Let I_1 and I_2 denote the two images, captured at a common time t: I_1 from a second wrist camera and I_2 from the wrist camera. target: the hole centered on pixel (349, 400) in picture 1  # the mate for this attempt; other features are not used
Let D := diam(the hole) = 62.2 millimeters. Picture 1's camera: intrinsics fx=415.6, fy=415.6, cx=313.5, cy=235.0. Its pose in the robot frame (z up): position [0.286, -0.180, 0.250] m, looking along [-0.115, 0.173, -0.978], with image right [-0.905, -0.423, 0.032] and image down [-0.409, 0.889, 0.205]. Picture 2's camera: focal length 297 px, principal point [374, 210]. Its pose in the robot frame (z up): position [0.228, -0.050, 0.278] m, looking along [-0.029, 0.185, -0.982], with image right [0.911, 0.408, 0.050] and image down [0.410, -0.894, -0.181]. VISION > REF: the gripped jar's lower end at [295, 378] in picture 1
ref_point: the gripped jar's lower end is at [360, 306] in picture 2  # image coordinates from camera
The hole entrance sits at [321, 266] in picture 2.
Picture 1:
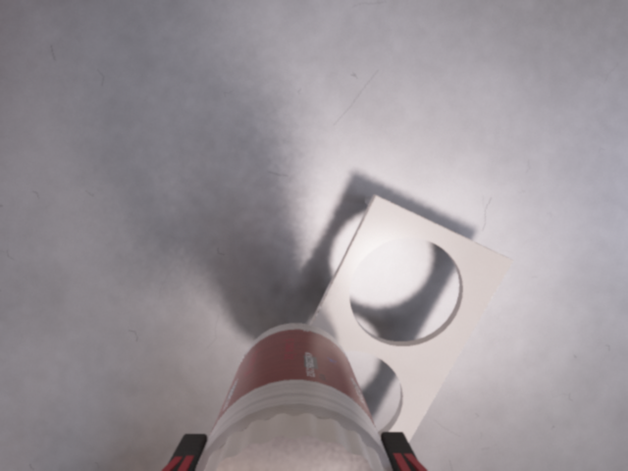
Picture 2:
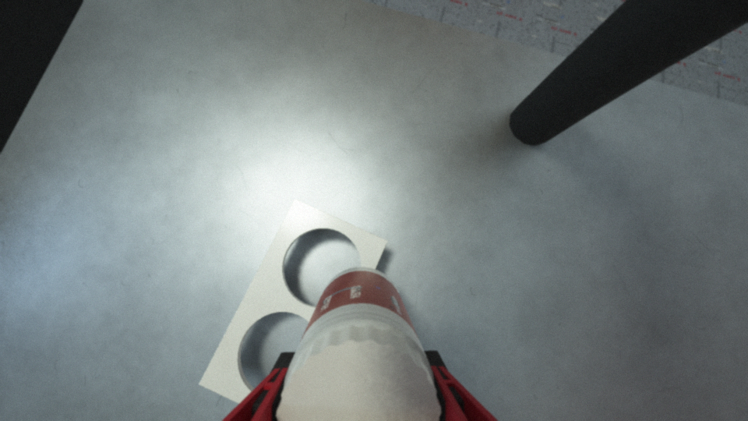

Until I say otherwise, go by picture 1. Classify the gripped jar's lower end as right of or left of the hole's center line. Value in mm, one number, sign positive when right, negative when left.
-27.5
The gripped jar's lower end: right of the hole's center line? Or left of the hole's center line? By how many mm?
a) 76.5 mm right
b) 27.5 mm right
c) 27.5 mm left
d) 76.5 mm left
c
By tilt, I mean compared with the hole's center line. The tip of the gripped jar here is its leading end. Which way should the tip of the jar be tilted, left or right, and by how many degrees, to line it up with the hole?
Right, 2 degrees
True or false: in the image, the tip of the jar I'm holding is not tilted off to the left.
False
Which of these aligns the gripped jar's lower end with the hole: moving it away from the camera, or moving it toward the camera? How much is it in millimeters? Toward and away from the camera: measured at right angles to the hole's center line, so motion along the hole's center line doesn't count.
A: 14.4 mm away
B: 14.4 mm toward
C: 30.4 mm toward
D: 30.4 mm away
D
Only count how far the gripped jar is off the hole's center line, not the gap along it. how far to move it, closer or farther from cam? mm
farther, 30.4 mm
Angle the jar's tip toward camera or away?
toward
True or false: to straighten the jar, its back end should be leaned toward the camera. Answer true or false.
false
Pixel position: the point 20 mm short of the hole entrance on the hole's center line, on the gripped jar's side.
[353, 423]
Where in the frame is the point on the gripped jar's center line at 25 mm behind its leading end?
[295, 398]
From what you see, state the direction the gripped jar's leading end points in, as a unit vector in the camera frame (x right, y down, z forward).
[-0.04, -0.01, 1.00]
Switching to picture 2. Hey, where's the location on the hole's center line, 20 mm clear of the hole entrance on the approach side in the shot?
[318, 267]
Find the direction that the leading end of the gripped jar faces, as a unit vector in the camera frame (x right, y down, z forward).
[-0.04, -0.01, 1.00]
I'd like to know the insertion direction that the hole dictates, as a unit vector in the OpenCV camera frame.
[-0.05, 0.18, 0.98]
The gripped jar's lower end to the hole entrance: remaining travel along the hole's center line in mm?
21.8 mm
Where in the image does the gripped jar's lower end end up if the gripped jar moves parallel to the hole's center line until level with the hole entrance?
[360, 302]
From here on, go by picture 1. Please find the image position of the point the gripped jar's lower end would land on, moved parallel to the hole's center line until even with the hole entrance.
[295, 357]
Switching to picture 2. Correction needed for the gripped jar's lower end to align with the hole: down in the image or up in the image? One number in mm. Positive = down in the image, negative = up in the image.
-27.2
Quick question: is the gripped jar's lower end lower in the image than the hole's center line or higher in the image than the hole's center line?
Lower
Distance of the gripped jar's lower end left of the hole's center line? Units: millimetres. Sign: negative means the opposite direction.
-30.6
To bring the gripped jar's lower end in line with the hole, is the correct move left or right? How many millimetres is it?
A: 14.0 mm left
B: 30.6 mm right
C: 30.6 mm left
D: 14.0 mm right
C
